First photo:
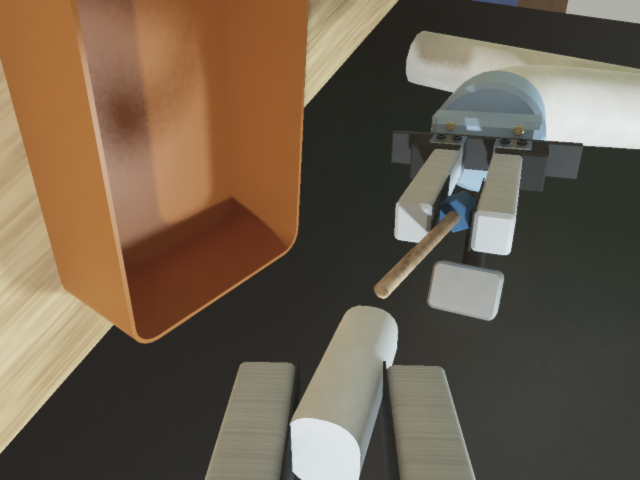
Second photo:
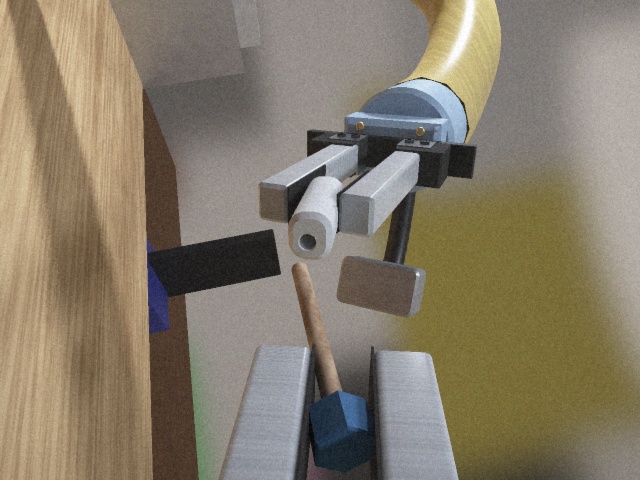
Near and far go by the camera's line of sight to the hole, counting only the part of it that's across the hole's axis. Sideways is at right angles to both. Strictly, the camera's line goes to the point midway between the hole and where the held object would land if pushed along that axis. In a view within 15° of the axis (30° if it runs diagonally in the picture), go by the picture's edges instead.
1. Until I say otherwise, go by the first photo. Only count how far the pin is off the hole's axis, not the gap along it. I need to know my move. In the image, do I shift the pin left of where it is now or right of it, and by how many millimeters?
Right of it, 1 mm

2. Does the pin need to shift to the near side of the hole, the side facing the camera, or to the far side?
far

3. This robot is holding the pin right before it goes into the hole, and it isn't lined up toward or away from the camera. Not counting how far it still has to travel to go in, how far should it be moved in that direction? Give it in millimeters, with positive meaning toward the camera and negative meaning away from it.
-2 mm

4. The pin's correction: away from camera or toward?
Away from the camera.

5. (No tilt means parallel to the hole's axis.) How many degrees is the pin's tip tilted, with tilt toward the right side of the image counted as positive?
-15°

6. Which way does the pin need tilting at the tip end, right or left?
Right

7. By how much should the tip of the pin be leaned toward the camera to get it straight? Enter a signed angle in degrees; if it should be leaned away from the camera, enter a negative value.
12°

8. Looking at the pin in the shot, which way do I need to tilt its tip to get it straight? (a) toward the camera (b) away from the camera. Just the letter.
a

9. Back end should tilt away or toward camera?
away
